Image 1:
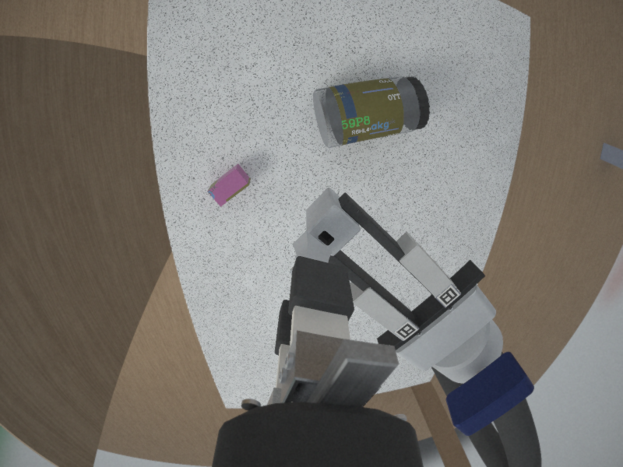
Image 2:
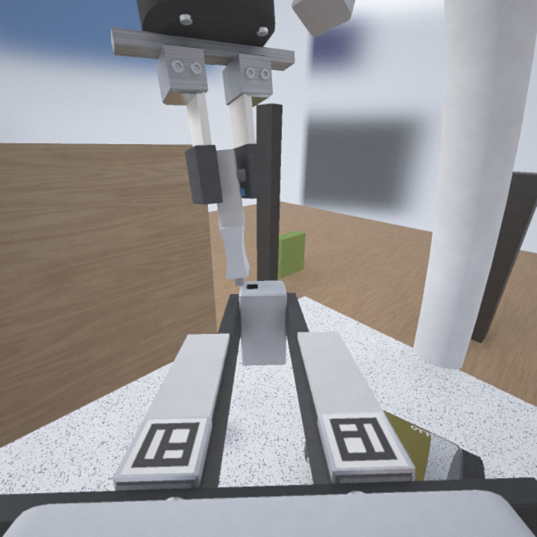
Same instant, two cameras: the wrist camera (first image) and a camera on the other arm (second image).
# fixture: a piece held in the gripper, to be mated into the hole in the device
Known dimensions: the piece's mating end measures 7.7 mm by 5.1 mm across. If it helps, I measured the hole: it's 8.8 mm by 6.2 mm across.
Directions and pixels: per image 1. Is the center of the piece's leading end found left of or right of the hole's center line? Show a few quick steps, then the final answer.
Tip at (312, 242), hole at (326, 238)
Gap along the axis ≈ 0.4 mm
Pushed straight in, it lands at (312, 241)
Its miss has a component of 14.1 px left
Scale that way ≈ 1.59 px/mm
Offset = 14.1 / 1.59 = 8.9 mm
Answer: left
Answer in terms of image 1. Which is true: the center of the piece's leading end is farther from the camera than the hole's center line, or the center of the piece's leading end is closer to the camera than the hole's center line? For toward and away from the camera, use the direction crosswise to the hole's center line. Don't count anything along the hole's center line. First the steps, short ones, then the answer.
Image 1: tip at (312, 242), hole at (326, 238)
Image 2: tip at (239, 283), hole at (252, 286)
Let g be the gap along the axis, d the offset away from image 1's camera, and s the offset to the right in image 1
s ≈ -8.9 mm
In image 1 it looks 1.1 mm out along the axis: 0.42 g + 0.91 d + 0.05 s = 1.1
In image 2 it looks 2.0 mm out along the axis: 0.95 g - 0.23 d - 0.22 s = 2.0
Solving: g = 0.4 mm, d = 1.5 mm
Answer: farther
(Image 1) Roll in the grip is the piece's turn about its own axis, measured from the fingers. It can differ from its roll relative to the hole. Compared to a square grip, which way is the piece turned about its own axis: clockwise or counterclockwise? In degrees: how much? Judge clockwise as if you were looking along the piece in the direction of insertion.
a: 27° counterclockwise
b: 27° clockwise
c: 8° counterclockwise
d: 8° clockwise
b
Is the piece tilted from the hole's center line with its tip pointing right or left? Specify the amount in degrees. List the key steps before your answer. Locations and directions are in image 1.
Tip at (312, 242)
10 mm back along its center line: (312, 250)
If it were straight, that would be at (312, 249)
The difference has a component of 0.5 px left
At about 1.67 px/mm, that's 0.5 / 1.67 = 0.3 mm
Its back end leans asin(0.3 / 10) = 2° that way, so its tip points right
Answer: right, 2°
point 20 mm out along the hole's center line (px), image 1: (328, 252)
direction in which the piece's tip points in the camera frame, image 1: [0.00, -0.47, 0.88]
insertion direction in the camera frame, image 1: [-0.02, -0.40, 0.92]
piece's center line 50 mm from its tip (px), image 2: (229, 199)
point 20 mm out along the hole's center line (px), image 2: (251, 253)
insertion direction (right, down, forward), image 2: [0.01, 0.97, 0.26]
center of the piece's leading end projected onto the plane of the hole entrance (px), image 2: (239, 284)
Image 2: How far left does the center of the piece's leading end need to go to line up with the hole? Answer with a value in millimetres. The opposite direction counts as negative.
-7.4
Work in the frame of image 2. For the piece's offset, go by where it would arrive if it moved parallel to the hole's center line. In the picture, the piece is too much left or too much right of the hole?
Too much left
